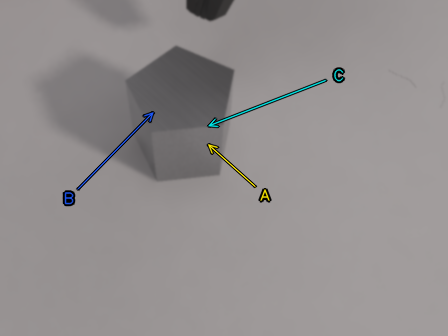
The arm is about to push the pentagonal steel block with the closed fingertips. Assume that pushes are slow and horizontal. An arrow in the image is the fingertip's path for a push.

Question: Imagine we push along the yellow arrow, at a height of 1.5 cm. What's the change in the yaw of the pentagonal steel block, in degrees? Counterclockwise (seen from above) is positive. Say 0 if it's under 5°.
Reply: 0
